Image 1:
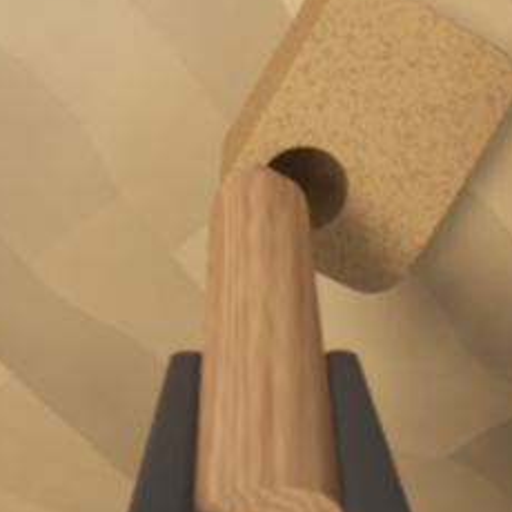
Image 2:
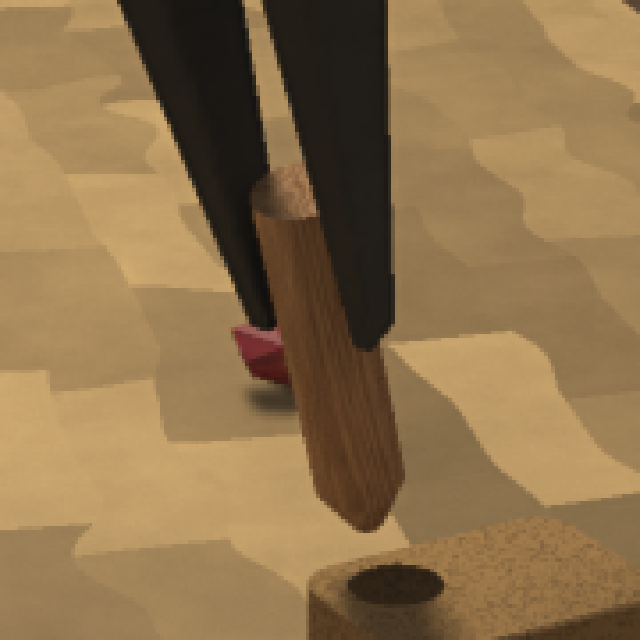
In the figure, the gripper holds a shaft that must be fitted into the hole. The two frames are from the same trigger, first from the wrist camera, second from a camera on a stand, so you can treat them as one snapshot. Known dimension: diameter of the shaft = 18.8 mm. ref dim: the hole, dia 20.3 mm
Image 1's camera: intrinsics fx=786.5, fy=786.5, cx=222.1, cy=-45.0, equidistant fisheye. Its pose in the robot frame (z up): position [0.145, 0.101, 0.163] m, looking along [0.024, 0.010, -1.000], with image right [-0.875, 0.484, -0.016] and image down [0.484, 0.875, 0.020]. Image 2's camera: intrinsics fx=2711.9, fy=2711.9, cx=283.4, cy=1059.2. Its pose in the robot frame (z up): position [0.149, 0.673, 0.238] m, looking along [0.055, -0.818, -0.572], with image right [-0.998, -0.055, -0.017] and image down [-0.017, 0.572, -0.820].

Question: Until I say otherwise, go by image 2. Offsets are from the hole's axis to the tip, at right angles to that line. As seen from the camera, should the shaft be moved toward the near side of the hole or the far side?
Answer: near
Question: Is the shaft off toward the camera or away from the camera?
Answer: away from the camera
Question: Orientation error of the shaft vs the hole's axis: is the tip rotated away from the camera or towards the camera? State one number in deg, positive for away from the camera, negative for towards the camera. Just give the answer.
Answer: 16
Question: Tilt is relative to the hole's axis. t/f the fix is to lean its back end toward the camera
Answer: false
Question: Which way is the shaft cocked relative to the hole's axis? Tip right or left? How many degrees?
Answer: 9 degrees right
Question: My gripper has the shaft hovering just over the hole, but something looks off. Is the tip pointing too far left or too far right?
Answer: Too far right.
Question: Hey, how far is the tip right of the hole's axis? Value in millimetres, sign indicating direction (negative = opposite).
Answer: -5.9
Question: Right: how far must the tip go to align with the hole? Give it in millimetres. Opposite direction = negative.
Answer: 5.9
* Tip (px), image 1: (257, 177)
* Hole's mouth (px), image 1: (302, 189)
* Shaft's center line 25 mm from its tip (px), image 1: (260, 257)
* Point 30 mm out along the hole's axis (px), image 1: (316, 240)
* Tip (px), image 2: (368, 522)
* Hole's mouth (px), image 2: (396, 584)
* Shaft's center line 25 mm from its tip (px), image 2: (348, 426)
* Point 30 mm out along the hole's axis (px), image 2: (397, 447)
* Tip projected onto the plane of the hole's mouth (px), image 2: (368, 564)
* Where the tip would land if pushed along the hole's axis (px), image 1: (256, 165)
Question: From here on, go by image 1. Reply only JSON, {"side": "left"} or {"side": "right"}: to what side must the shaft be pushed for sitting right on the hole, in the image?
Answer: {"side": "right"}
